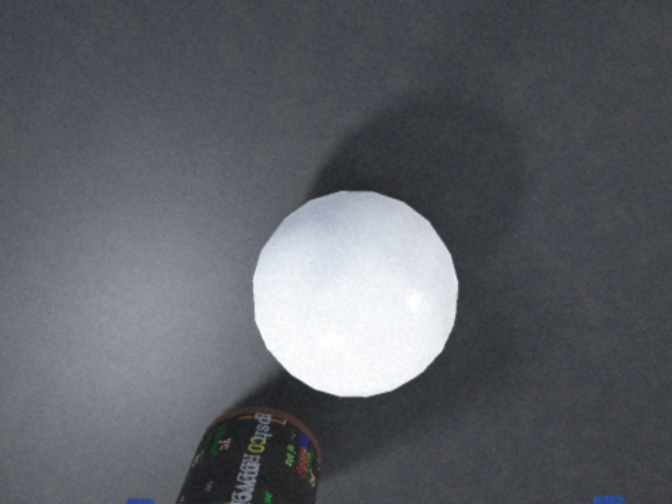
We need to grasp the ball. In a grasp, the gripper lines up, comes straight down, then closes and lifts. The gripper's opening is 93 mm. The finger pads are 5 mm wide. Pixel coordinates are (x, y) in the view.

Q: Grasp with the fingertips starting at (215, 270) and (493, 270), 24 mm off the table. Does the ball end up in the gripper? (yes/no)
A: yes
